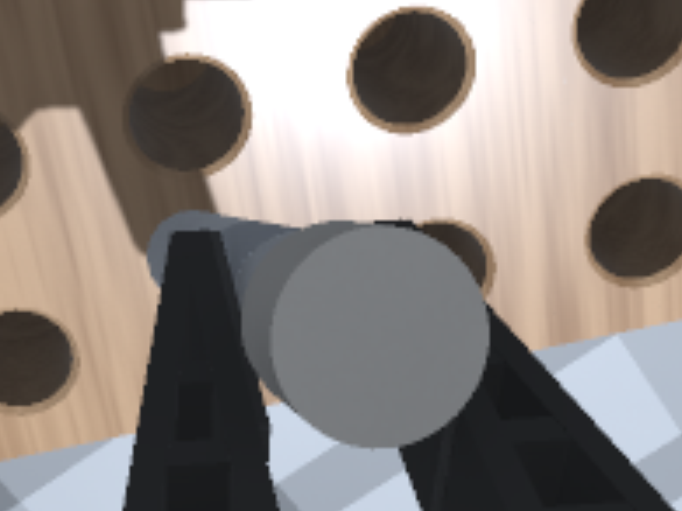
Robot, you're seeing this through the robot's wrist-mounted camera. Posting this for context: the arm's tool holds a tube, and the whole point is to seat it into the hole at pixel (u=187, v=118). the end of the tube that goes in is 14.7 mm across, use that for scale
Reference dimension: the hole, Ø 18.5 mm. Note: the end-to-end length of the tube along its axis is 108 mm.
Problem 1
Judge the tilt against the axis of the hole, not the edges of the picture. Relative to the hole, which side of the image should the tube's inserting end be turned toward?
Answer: Right
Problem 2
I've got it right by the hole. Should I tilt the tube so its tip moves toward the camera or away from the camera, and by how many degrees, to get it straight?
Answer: Tip toward the camera, 18°
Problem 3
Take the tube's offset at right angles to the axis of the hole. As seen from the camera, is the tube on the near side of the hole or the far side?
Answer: far
